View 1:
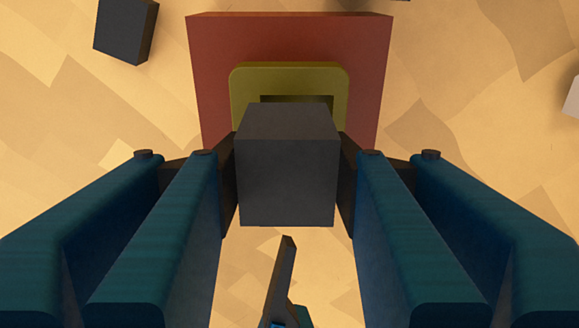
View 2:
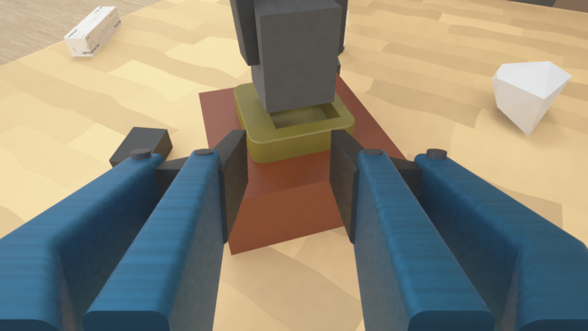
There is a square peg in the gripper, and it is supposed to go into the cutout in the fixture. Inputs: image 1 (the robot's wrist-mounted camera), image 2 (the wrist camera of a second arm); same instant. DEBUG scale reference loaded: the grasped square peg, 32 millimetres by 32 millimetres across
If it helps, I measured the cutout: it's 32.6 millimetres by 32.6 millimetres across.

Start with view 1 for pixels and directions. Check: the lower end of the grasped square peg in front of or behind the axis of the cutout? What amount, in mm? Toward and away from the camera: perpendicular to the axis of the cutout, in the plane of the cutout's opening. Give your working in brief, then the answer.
View 1: leading end at (287, 138), cutout at (296, 129)
View 2: leading end at (290, 90), cutout at (298, 104)
Let g be the gap along the axis, d the offset away from view 1's camera, and s the offset to the right in view 1
s ≈ -4.2 mm
In view 1 it looks 3.6 mm out along the axis: 0.38 g + 0.92 d + 0.04 s = 3.6
In view 2 it looks 6.5 mm out along the axis: 0.83 g - 0.53 d + 0.19 s = 6.5
Solving: g = 9.0 mm, d = 0.4 mm
So: Behind, 0.4 mm
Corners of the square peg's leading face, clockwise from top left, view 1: (249, 102), (325, 102), (321, 171), (252, 170)
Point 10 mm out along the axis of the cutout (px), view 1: (296, 138)
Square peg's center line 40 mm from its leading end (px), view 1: (286, 184)
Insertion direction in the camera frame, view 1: [0.00, -0.47, 0.88]
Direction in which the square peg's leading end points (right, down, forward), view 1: [0.00, -0.44, 0.90]
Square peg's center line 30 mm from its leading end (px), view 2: (290, 27)
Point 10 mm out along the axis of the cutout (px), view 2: (298, 87)
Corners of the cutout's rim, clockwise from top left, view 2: (260, 92), (317, 83), (340, 117), (275, 129)
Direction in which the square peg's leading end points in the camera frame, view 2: [0.02, 0.74, 0.67]
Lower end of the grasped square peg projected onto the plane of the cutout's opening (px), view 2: (290, 106)
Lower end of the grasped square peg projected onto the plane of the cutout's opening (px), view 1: (287, 130)
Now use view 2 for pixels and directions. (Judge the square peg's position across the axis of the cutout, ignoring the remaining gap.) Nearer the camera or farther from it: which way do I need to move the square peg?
Farther from it.
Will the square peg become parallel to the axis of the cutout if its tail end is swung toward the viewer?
Yes
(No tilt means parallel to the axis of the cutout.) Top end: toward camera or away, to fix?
toward
